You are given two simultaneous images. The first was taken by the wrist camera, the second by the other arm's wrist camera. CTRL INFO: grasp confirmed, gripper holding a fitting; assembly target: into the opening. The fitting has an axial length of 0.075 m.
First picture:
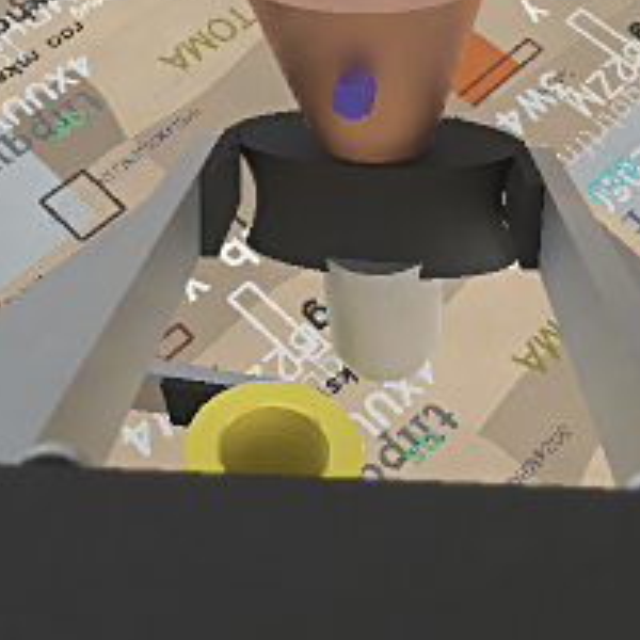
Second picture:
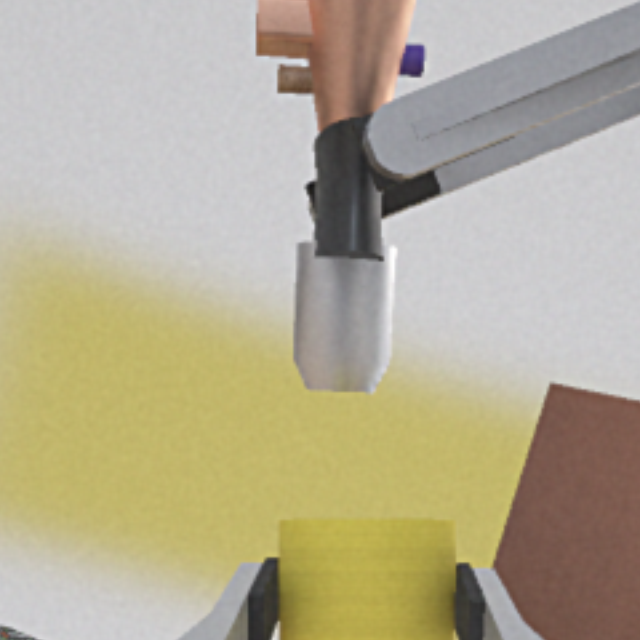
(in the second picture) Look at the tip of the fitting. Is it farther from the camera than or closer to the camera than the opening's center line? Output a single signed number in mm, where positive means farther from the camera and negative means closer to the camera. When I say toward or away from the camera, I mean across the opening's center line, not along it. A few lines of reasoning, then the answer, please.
The second picture: tip at (339, 391), opening at (366, 520)
The first picture: tip at (387, 353), opening at (274, 447)
Let g be the gap along the axis, d the offset away from the second picture's camera, and s the offset to the right in the second picture
s ≈ -5.3 mm
In the second picture it looks 25.9 mm out along the axis: 1.0 g - 0.03 d = 25.9
In the first picture it looks 17.4 mm across the axis (right is positive): 0.97 d - 0.23 s = 17.4
Solving: g = 26.4 mm, d = 16.7 mm
Answer: 16.7
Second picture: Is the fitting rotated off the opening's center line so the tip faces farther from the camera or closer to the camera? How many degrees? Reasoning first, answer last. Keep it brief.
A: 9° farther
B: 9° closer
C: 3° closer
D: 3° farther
Tip at (339, 391)
50 mm back along its center line: (351, 124)
If it were straight, that would be at (340, 137)
The difference has a component of 16.5 px closer to the camera
At about 2.03 px/mm, that's 16.5 / 2.03 = 8.1 mm
Its back end leans asin(8.1 / 50) = 9° that way, so its tip points farther from the camera
Answer: A
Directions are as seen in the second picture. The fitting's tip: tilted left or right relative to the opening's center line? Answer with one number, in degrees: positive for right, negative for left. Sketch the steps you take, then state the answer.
Tip at (339, 391)
50 mm back along its center line: (351, 124)
If it were straight, that would be at (340, 137)
The difference has a component of 11.2 px right
At about 5.14 px/mm, that's 11.2 / 5.14 = 2.2 mm
Its back end leans asin(2.2 / 50) = 3° that way, so its tip points left
Answer: -3
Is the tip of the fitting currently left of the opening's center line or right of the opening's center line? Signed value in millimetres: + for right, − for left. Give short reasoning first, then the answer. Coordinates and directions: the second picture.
Tip at (339, 391), opening at (366, 520)
Gap along the axis ≈ 26.3 mm
Pushed straight in, it lands at (339, 523)
Its miss has a component of 27.3 px left
Scale that way ≈ 5.19 px/mm
Offset = 27.3 / 5.19 = 5.3 mm
Answer: -5.3
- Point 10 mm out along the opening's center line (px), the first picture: (278, 411)
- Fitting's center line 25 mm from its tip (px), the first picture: (380, 245)
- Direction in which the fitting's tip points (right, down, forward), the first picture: [0.05, 0.77, 0.64]
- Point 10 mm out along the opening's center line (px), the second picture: (367, 466)
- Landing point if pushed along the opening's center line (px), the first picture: (369, 451)
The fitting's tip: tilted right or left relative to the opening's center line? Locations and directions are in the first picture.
Right
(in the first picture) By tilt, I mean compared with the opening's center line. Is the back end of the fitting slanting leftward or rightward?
It slants leftward.
